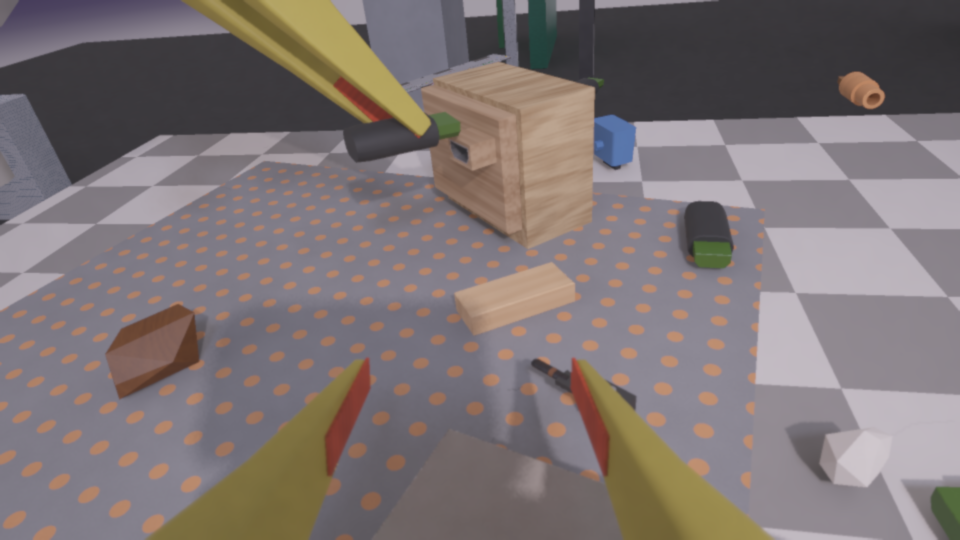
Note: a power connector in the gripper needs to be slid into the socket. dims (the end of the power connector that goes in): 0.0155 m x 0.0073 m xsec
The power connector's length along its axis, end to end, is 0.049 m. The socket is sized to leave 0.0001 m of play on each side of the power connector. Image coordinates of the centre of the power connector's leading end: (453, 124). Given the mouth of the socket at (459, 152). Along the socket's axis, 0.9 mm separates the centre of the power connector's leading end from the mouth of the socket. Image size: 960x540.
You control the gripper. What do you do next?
Tilt the power connector's tail end 4° toward the bottom of the picture and 3° toward the viewer, pivoting on its tip. Turn it 4° anticlockwise, as seen from its tail end. Move the power connector 13 mm toward the bottom of the picture and 4 mm away from the viewer. Then push it straight in.

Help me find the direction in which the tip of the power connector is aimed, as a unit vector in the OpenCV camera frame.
[0.88, -0.28, 0.38]

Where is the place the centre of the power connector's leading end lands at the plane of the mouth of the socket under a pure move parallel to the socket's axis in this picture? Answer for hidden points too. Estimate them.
(455, 123)
